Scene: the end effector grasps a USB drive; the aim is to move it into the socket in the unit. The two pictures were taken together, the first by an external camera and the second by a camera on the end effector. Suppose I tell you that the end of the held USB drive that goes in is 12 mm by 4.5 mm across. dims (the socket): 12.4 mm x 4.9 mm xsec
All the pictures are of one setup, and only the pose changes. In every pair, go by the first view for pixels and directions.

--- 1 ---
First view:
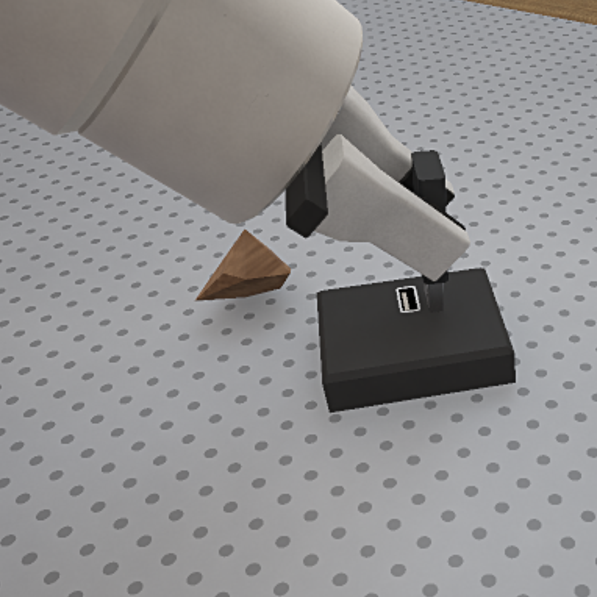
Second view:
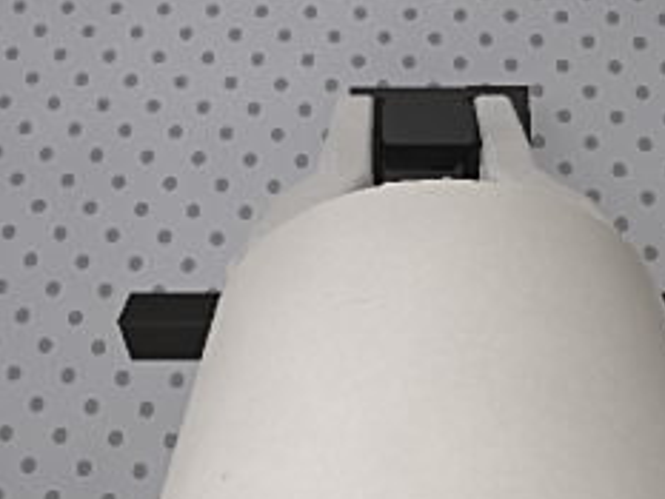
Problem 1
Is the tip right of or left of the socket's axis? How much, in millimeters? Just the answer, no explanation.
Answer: 8.1 mm right

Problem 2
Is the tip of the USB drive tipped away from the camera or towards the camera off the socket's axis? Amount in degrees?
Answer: 2° away

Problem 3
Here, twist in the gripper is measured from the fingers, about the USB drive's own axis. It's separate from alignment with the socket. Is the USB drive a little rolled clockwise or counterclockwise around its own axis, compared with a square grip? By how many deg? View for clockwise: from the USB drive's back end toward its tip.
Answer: 0°

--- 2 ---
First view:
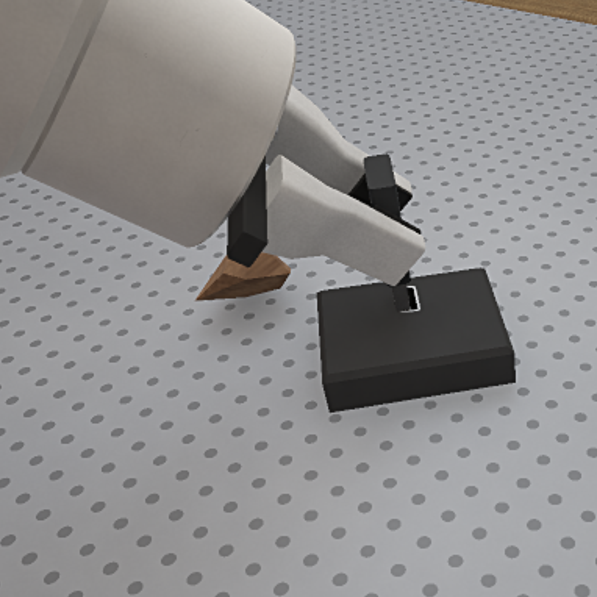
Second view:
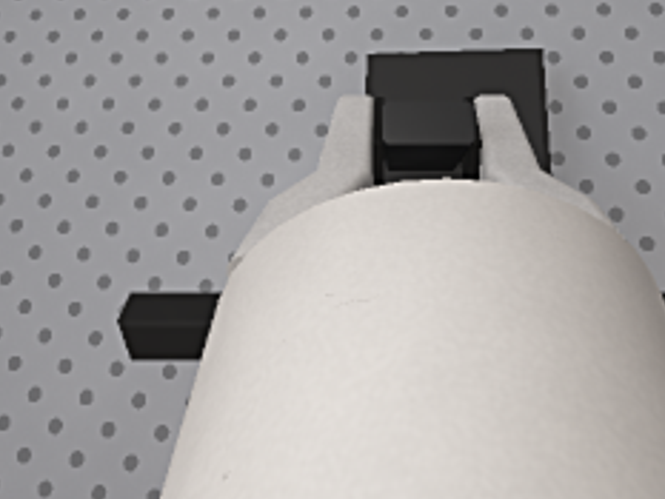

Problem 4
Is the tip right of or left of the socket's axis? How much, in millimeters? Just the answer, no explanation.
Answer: 2.2 mm left

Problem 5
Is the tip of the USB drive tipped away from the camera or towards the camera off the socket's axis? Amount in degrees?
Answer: 6° away

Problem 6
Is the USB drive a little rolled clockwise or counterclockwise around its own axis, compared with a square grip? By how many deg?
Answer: 0°

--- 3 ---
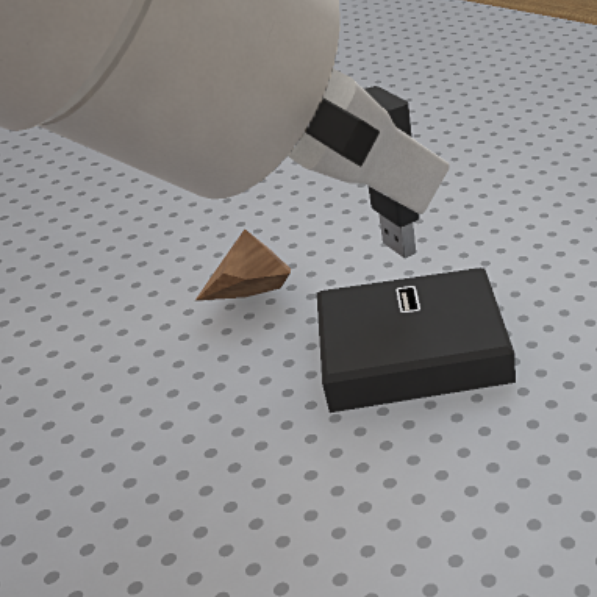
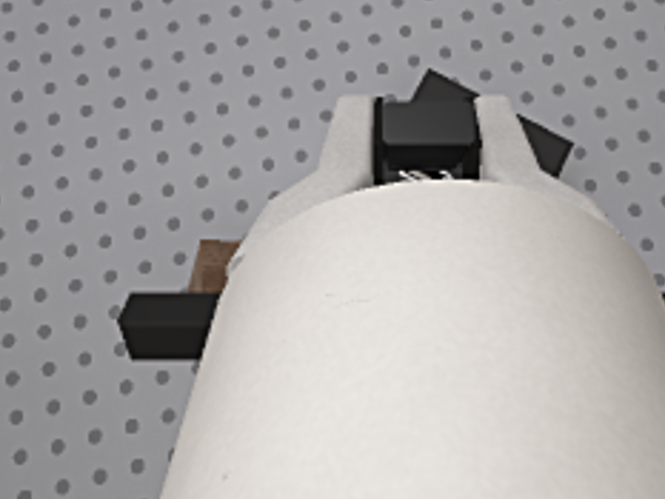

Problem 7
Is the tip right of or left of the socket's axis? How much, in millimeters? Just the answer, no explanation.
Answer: 0.6 mm left

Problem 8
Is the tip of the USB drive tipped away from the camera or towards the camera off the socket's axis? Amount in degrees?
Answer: 0°

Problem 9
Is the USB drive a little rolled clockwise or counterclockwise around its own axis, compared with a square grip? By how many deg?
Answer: 0°

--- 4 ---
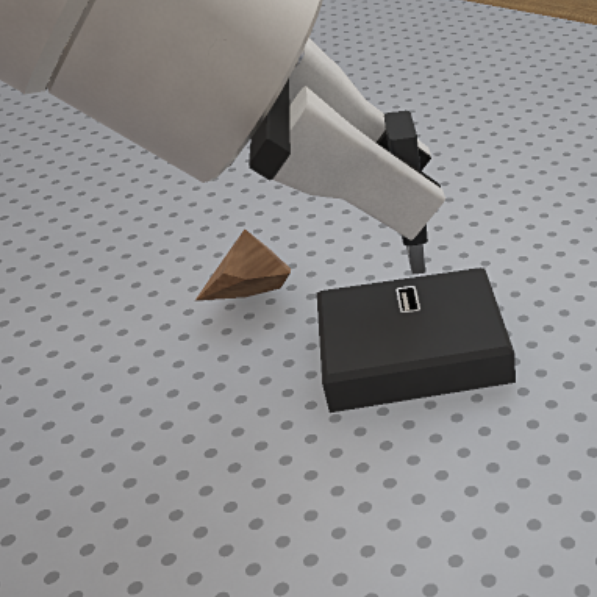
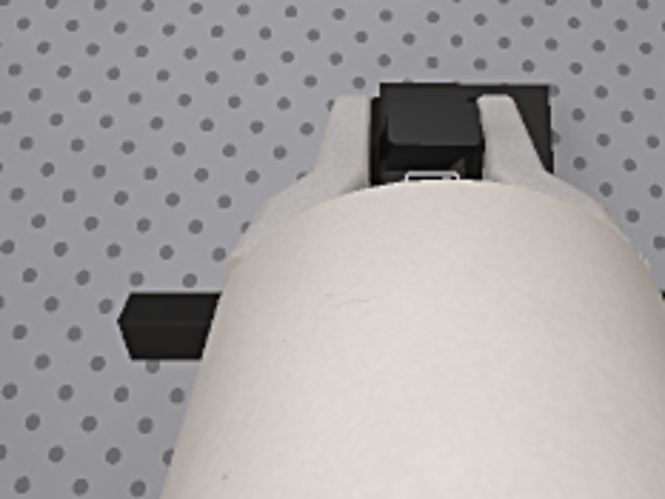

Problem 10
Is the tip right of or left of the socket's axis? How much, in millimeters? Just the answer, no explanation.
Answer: 4.1 mm right

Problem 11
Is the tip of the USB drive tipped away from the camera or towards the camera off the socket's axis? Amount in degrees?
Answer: 3° away

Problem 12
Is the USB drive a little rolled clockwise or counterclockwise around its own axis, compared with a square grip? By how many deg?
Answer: 0°

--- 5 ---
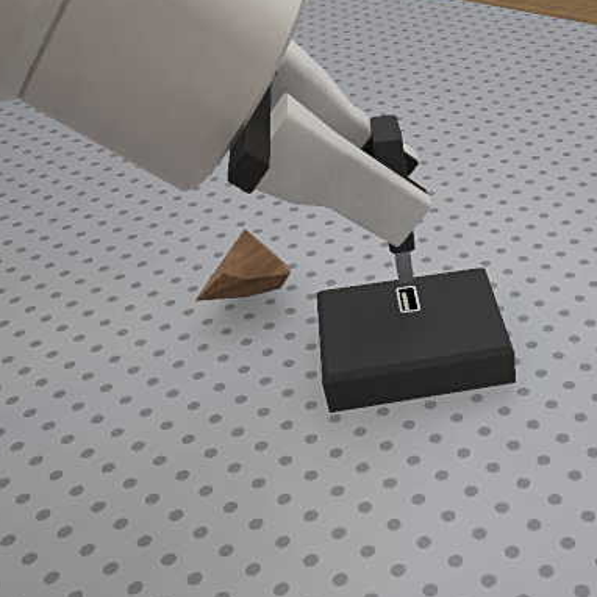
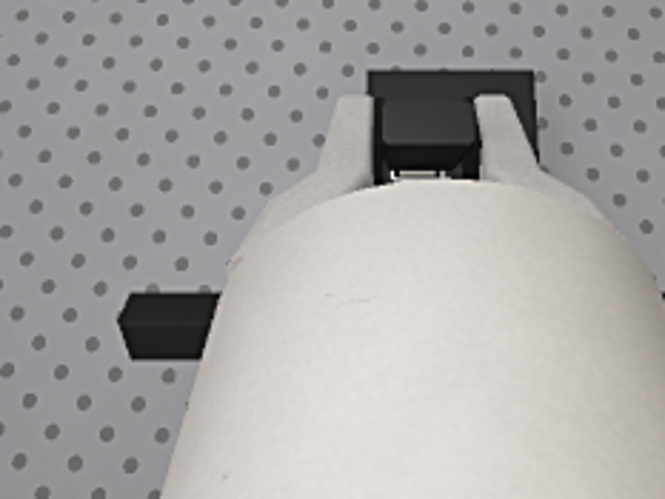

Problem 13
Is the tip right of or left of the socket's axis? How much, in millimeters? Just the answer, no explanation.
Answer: 0.0 mm

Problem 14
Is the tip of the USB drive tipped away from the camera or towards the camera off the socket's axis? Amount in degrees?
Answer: 0°

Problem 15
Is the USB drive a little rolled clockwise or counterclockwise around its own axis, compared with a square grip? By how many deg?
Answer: 0°

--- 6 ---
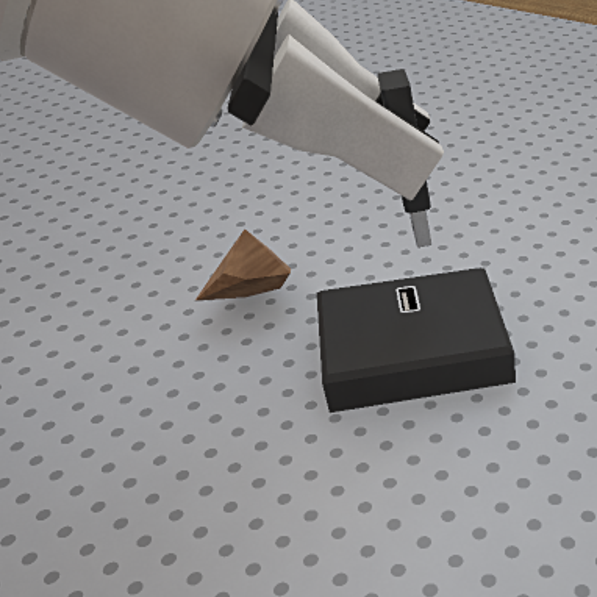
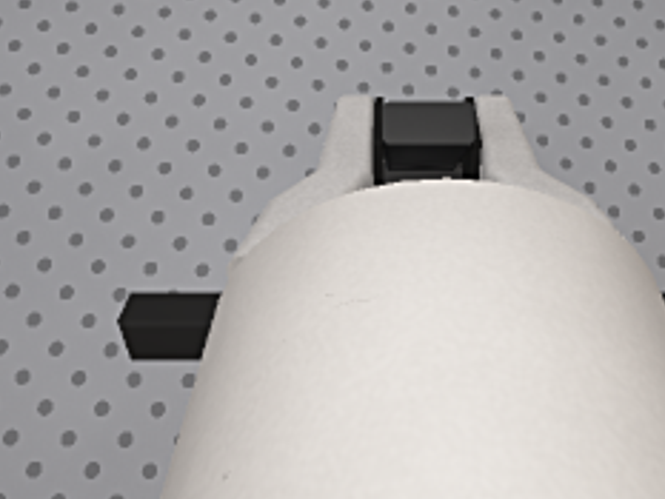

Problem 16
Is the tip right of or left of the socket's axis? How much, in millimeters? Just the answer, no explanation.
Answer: 6.7 mm right

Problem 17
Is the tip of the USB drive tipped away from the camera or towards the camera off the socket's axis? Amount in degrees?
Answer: 5° towards

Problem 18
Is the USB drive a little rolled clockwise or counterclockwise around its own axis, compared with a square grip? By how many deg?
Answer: 0°
